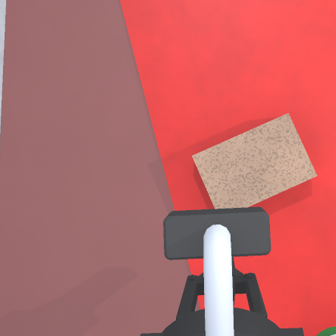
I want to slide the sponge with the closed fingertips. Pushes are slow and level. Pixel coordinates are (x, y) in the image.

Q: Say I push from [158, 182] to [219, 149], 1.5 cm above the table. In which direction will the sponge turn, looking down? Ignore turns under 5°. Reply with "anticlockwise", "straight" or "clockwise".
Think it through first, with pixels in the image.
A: In the image, it goes mostly right.
The center of mass is at [253, 165].
The push's line passes above the center of mass.
Pushing right, above the center of mass, turns it clockwise.
Answer: clockwise
